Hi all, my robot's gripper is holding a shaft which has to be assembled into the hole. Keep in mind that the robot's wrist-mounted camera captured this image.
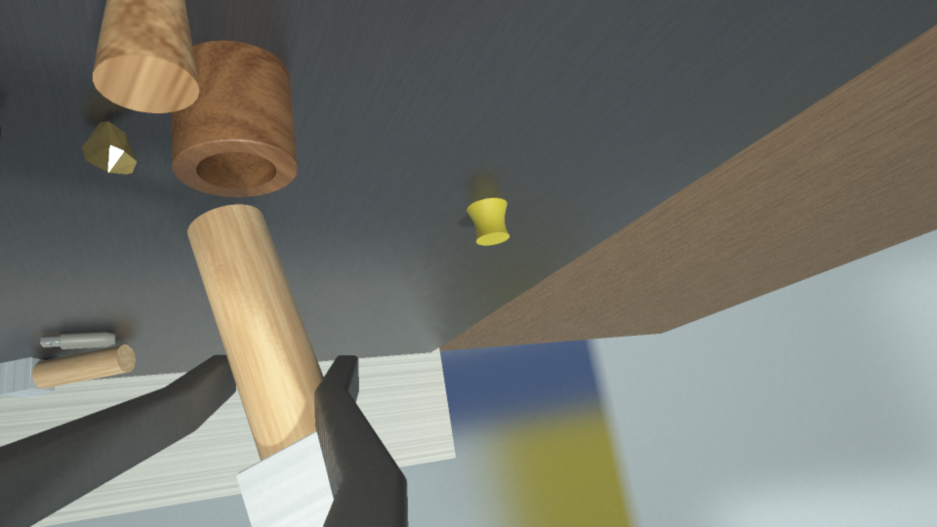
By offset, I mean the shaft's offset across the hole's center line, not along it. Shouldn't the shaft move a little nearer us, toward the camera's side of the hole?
No
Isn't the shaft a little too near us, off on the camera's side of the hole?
Yes
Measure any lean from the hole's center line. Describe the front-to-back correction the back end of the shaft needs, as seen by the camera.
Leaning away from the camera
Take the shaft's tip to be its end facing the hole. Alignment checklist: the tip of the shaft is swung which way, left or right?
left
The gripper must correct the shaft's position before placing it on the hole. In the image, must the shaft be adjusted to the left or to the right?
To the right
